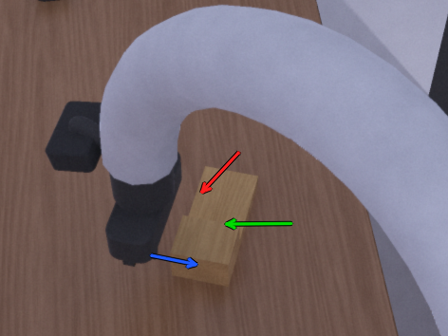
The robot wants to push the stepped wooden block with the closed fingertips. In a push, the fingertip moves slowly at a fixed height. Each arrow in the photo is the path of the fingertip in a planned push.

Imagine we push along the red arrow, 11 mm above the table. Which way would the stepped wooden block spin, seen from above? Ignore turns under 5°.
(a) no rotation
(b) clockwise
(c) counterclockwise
c
